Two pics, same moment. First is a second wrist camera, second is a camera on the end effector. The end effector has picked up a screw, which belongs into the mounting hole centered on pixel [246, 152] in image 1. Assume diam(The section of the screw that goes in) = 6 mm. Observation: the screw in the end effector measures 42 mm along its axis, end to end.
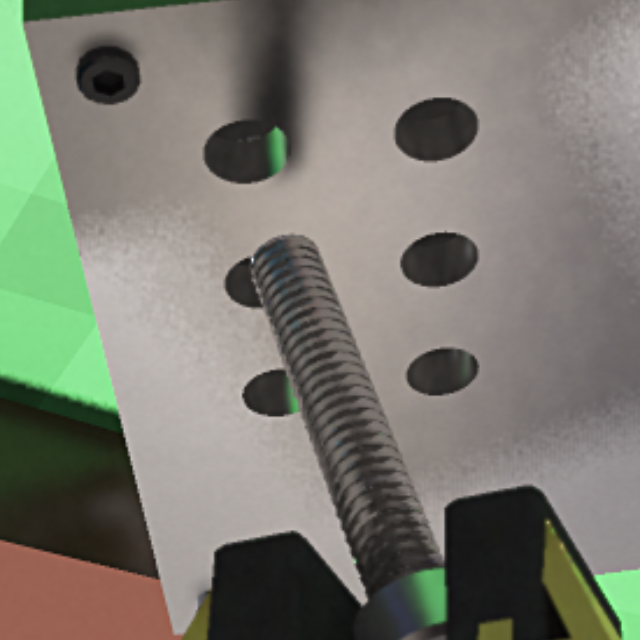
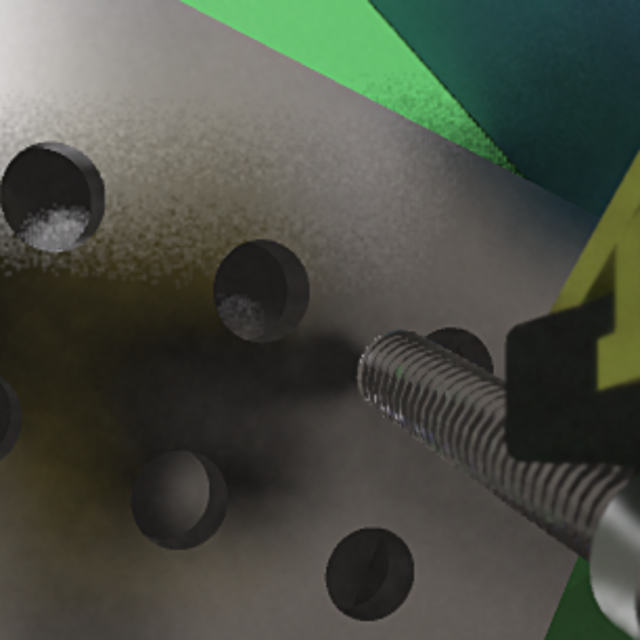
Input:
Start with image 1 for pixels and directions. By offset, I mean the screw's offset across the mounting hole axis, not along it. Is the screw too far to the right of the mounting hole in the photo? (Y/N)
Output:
Y
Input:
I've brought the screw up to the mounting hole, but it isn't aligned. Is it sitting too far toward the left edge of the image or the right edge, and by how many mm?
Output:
The right edge, 1.9 mm
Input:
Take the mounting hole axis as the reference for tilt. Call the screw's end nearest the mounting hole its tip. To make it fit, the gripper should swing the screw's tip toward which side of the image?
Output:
Right
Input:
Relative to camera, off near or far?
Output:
Far
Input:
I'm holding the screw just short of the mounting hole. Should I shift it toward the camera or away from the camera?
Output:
I should shift it toward the camera.
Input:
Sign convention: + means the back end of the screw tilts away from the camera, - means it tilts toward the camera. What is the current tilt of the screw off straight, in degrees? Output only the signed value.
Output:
-3.9
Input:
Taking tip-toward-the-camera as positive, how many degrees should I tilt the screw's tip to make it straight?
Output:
3.9 degrees
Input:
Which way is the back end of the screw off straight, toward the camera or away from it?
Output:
Toward the camera, by 3.9°.
